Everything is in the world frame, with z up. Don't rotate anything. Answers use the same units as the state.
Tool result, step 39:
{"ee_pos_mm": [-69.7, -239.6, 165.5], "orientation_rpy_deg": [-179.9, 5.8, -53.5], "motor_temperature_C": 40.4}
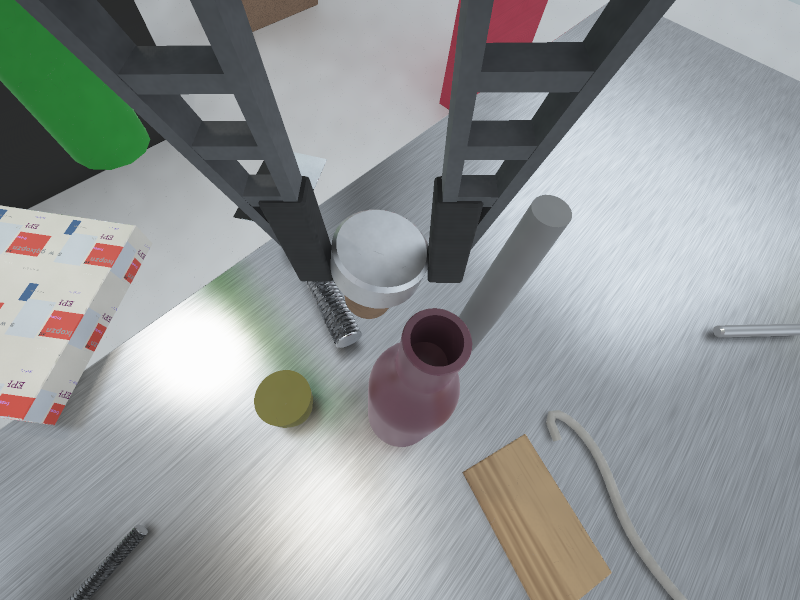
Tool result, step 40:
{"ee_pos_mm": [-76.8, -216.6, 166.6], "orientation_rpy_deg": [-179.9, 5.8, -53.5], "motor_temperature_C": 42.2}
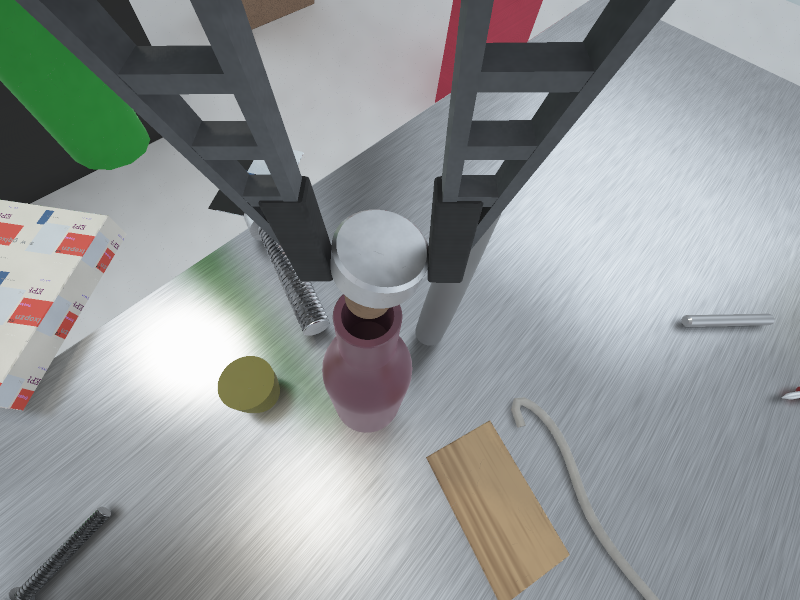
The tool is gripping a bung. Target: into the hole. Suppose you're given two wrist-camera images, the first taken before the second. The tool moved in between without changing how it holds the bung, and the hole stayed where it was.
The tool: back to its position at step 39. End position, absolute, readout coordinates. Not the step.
[-69.7, -239.6, 165.5]
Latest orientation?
[-179.9, 5.8, -53.5]
